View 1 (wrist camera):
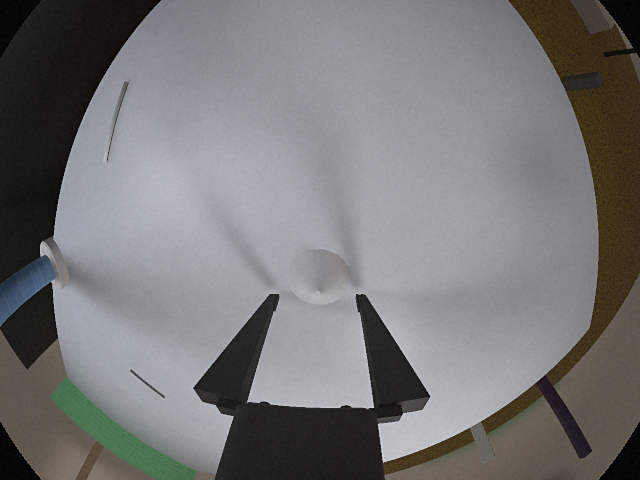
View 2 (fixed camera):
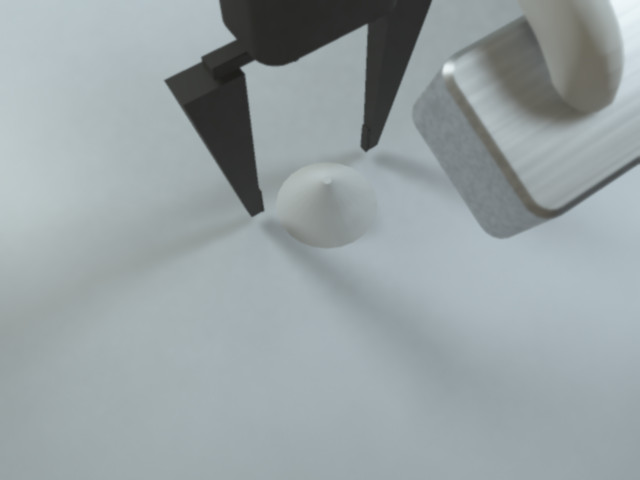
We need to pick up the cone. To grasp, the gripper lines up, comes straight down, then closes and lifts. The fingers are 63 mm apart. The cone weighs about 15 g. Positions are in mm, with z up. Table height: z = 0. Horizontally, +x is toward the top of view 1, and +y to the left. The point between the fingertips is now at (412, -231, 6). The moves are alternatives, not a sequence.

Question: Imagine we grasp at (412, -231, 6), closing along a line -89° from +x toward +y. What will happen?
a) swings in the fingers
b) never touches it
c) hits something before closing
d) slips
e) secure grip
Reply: d

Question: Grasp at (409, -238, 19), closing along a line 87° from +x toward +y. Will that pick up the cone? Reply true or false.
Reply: false

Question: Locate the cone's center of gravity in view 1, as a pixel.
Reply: (318, 282)
